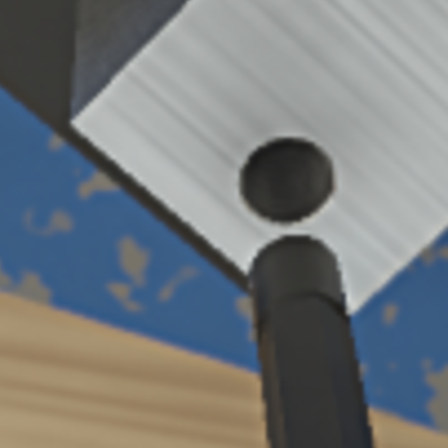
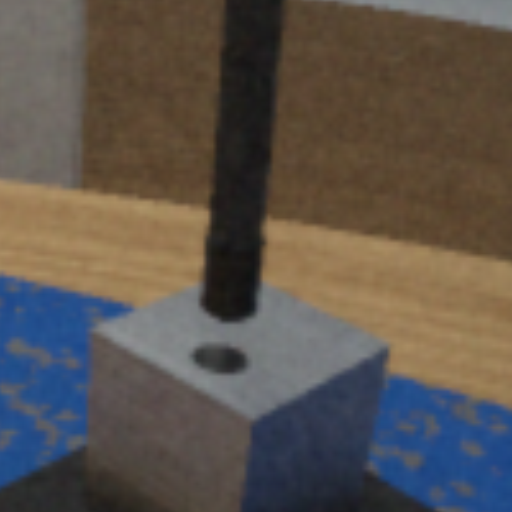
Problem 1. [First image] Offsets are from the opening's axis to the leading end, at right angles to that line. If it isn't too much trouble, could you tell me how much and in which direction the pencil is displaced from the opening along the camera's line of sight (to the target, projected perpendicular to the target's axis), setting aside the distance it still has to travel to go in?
4.5 mm away from the camera

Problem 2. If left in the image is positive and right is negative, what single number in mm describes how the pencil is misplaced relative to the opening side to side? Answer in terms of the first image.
+0.8 mm
